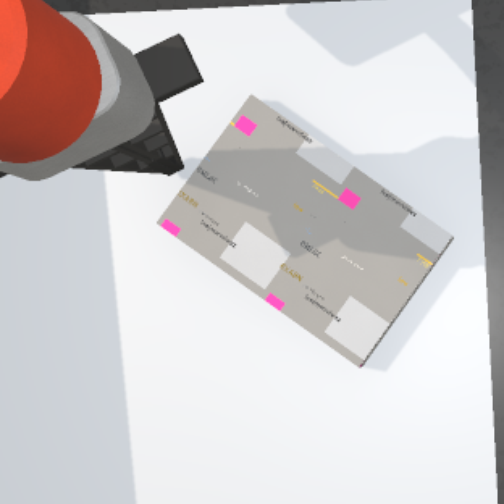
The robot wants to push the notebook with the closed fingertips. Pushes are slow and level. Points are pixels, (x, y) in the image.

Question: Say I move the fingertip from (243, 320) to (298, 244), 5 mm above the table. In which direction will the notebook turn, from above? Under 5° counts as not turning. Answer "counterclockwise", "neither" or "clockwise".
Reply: neither
